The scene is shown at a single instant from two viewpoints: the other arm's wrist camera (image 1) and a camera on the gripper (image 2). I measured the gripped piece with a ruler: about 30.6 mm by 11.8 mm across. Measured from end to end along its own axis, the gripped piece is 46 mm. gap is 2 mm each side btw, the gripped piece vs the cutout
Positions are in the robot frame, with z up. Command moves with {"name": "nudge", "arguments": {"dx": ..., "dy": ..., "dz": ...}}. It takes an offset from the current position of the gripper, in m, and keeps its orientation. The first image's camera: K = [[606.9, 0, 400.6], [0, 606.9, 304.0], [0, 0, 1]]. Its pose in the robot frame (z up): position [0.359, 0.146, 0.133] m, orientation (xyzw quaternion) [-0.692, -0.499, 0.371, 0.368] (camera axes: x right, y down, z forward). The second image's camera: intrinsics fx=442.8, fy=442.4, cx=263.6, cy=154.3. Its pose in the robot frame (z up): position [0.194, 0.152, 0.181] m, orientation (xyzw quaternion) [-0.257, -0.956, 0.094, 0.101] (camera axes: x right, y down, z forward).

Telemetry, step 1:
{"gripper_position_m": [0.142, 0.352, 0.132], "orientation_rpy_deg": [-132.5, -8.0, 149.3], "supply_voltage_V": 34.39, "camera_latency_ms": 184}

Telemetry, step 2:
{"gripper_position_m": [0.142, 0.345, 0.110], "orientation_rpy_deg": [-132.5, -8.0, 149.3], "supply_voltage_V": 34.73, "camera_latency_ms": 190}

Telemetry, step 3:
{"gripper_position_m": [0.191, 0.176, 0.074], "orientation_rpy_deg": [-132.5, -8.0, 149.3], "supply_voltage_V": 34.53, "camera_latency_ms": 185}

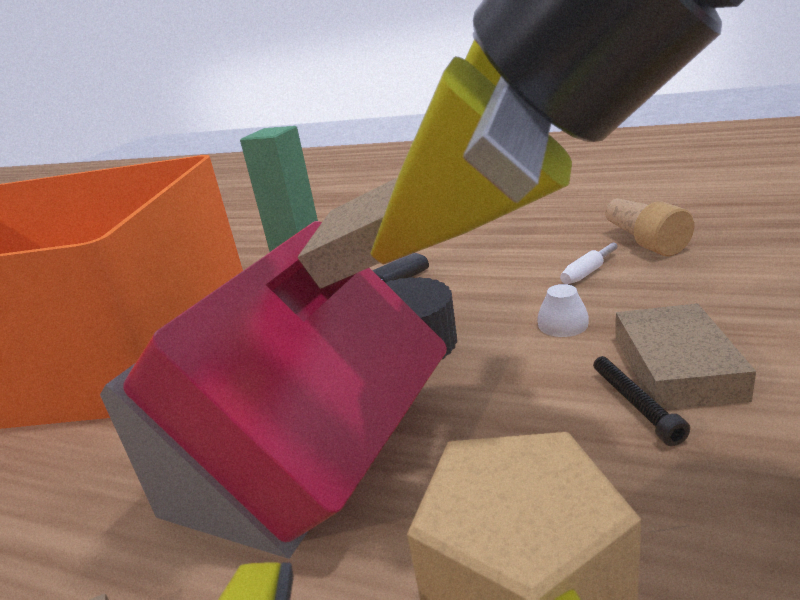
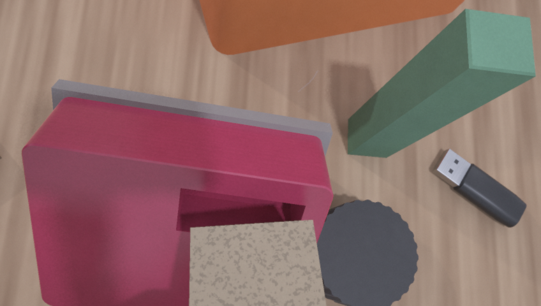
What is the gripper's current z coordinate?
0.074
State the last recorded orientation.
[-132.5, -8.0, 149.3]
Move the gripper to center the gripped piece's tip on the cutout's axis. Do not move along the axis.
{"name": "nudge", "arguments": {"dx": 0.004, "dy": 0.000, "dz": -0.003}}
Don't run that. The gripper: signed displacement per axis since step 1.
[0.049, -0.176, -0.058]
